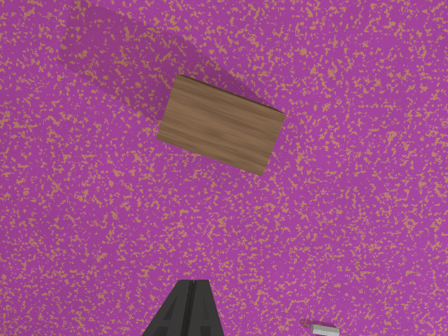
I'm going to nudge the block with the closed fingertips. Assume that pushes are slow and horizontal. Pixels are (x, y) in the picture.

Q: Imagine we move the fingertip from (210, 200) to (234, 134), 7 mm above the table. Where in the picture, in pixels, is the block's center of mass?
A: (221, 123)

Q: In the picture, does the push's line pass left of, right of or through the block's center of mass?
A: Right of it

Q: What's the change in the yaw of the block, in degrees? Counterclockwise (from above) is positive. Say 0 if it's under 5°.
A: 26
